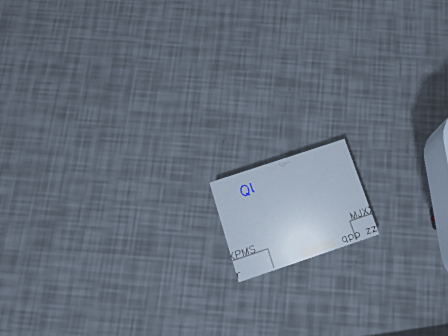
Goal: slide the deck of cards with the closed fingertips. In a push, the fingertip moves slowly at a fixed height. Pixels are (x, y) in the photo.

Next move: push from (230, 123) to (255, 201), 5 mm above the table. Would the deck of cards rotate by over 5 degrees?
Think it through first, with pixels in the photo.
In the photo, it goes mostly down.
The center of mass is at (293, 209).
The push's line passes left of the center of mass.
Pushing down, left of the center of mass, turns it counterclockwise.
Answer: Yes
